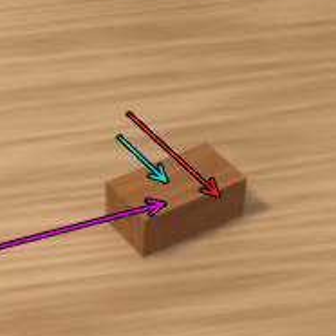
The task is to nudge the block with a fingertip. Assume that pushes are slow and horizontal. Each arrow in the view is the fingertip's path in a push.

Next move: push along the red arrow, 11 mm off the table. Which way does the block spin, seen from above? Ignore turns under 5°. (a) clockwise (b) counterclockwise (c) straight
a
